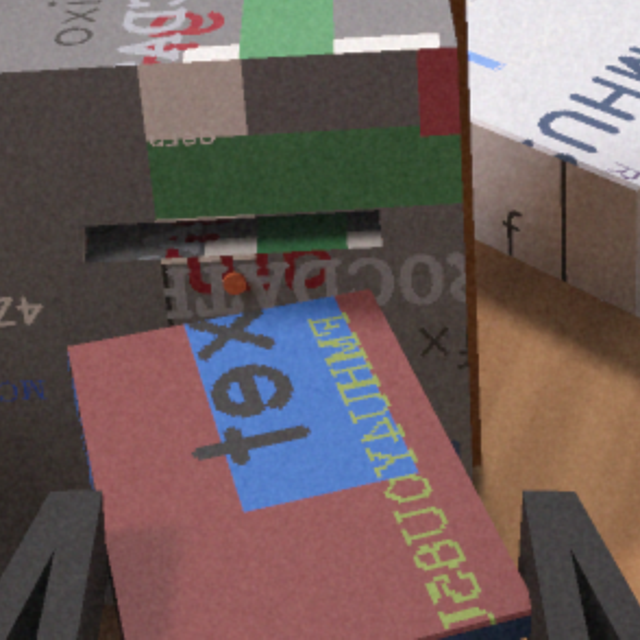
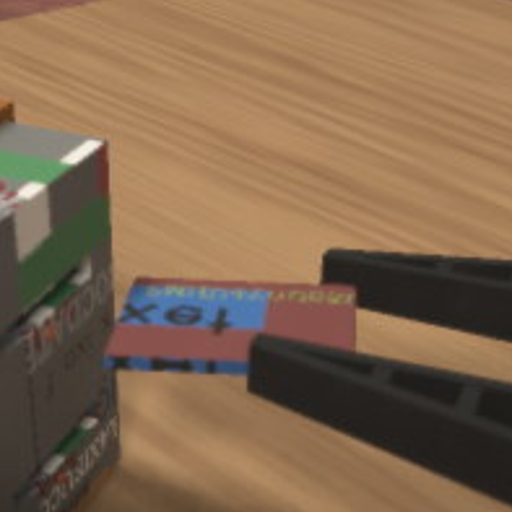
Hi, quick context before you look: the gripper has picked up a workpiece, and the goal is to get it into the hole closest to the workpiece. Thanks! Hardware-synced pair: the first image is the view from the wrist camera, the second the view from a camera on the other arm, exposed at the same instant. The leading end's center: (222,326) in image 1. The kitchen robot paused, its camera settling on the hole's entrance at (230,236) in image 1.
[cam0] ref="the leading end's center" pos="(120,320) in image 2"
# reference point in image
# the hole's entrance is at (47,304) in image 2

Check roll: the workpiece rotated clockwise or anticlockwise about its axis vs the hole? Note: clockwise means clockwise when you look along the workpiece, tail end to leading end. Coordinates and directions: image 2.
Clockwise

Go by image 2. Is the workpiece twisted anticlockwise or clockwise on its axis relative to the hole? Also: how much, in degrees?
Clockwise, 3.7 deg

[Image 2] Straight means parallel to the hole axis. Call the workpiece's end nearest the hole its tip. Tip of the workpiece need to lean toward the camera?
No

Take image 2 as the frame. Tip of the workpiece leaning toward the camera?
Yes

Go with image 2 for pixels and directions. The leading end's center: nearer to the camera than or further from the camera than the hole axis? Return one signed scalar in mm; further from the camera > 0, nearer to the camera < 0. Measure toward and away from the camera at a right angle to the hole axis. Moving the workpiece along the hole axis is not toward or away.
-0.1

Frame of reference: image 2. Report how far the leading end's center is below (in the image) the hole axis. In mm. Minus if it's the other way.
-0.1

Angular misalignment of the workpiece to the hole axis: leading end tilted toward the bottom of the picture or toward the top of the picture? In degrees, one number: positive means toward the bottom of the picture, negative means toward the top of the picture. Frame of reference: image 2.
10.3

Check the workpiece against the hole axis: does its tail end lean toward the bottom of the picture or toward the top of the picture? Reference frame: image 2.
Up
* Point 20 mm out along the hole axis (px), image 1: (215,412)
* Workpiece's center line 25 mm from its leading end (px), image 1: (312,579)
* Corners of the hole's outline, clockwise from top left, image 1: (78,226), (379,209), (381,246), (83,263)
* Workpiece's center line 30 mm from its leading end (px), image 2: (340,329)
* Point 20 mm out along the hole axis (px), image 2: (179,334)
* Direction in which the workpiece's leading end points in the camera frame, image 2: [-1.00, -0.04, 0.04]
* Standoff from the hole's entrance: 11.3 mm
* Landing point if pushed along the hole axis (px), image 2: (46,303)
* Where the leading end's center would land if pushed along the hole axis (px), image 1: (230,235)

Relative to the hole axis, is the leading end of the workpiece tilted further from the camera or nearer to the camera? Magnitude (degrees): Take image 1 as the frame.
Further, 4.2 deg

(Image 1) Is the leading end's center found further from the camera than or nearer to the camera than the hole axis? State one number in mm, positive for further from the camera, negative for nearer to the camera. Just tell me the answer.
-0.2
